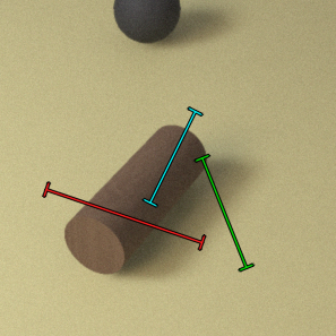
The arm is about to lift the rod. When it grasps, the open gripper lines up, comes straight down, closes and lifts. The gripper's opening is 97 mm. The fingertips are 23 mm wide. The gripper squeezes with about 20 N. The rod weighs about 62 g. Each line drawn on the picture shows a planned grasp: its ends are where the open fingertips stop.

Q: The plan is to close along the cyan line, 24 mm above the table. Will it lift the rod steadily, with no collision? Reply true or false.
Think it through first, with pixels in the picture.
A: Open fingertips: (150, 202) and (195, 111)
Way in: a finger hits the rod at (130, 181).
Answer: false
